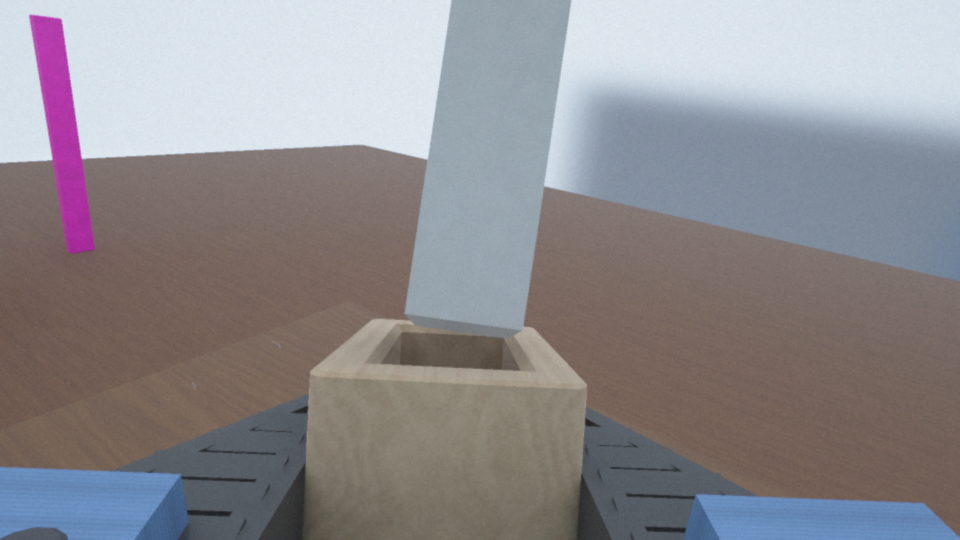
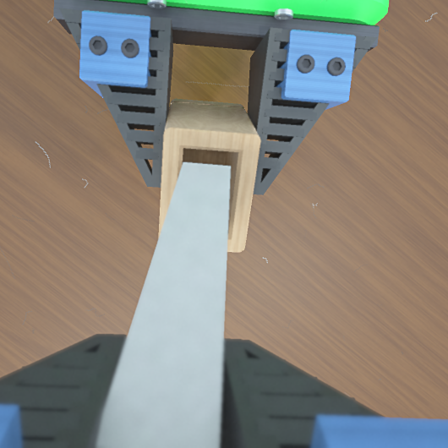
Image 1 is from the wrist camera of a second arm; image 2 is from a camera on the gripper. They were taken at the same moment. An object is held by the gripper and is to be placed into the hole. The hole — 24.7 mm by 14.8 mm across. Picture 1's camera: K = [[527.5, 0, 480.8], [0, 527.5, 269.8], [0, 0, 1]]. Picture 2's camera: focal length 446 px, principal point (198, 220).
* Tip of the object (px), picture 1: (459, 322)
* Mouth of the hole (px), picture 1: (452, 342)
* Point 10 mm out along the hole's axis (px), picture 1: (457, 260)
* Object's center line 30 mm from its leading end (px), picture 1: (494, 82)
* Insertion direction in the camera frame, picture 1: [-0.06, 1.00, 0.04]
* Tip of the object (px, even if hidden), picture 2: (204, 201)
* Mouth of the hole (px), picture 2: (206, 194)
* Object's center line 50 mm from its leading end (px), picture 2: (184, 323)
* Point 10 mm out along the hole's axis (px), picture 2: (208, 209)
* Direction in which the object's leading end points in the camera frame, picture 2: [0.08, -0.46, 0.89]
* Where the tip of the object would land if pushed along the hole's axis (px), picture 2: (204, 197)
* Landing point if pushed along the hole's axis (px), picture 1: (457, 341)
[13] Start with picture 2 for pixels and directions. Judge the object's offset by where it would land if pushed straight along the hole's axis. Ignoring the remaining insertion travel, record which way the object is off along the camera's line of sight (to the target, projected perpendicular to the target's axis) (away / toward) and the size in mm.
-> Away, 0.9 mm
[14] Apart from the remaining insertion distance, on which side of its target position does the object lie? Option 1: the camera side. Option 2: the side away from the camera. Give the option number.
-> 2
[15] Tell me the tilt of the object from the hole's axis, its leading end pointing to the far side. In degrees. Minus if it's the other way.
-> -1
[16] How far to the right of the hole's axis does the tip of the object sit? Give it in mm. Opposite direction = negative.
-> -0.8
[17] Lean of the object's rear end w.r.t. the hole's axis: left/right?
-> Left
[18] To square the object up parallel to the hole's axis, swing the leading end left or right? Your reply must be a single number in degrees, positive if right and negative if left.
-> -5
